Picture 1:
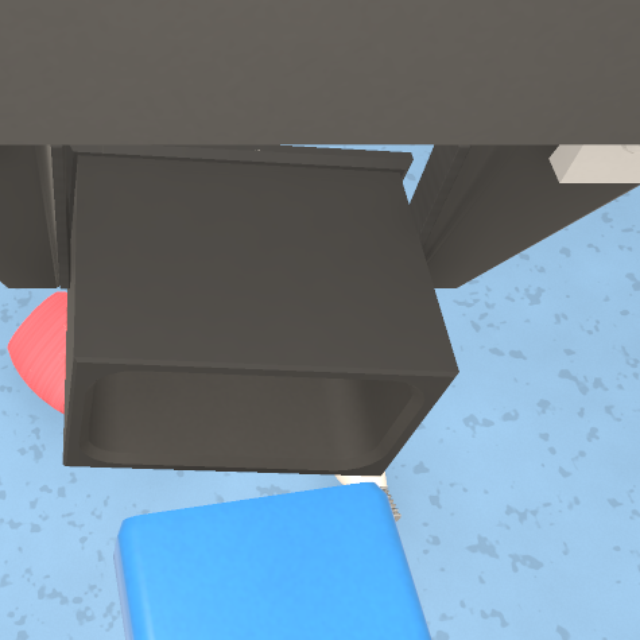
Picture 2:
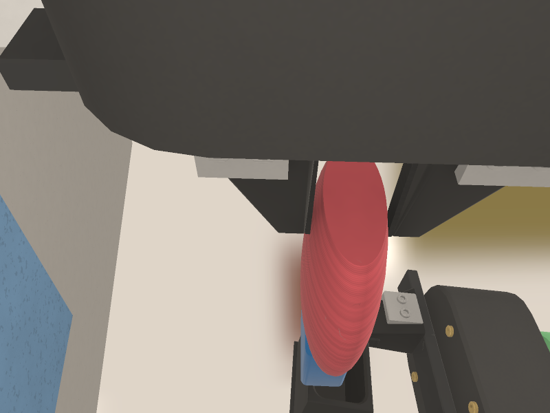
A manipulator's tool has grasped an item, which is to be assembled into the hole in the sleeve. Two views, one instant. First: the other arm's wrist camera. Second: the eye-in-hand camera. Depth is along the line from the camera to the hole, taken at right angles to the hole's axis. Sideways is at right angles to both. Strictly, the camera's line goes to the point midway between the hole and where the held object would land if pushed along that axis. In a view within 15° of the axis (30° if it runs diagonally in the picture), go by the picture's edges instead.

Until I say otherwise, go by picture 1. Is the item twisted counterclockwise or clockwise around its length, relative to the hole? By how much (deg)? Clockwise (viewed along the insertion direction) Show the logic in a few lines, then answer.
Across its leading end, its midline runs from x=119, y=532 to x=361, y=496
Matched to the hole, that would run from x=120, y=530 to x=359, y=498
So it's rolled about 4° counterclockwise
Answer: Counterclockwise, 4°
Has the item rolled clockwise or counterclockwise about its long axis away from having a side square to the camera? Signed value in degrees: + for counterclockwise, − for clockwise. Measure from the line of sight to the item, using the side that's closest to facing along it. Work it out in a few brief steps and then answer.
Across its leading end, its midline runs from x=119, y=532 to x=361, y=496
Square to the camera, that would run from x=121, y=537 to x=366, y=490
So it's rolled about 12° clockwise
Answer: -12
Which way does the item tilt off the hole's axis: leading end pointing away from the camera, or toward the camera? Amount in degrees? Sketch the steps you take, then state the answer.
If it were straight, the item would be seen about 68° from end-on
It's seen about 79° from end-on
Its rear end leans 79 - 68 = 11° away from the camera, so its leading end points toward the camera
Answer: Toward, 11°
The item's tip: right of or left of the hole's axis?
Left
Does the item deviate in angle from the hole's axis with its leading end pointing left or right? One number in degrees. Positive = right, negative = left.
-7
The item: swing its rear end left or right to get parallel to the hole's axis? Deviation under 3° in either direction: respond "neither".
Left
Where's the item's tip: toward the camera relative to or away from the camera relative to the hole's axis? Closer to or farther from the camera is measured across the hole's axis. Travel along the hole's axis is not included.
Away
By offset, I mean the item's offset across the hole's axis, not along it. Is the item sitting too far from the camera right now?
Yes
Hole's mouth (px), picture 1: x=244, y=425
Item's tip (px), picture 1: x=242, y=514
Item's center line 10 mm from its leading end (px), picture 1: x=262, y=603
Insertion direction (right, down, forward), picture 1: [0.00, -0.77, 0.64]
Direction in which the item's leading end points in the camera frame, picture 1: [-0.15, -0.85, 0.50]
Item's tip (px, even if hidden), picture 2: x=320, y=346
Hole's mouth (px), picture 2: x=340, y=356
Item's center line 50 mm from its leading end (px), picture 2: x=334, y=285
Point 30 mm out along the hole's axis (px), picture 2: x=361, y=316
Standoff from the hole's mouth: 6.6 mm
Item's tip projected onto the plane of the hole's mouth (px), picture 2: x=316, y=354
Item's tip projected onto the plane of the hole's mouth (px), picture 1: x=236, y=462
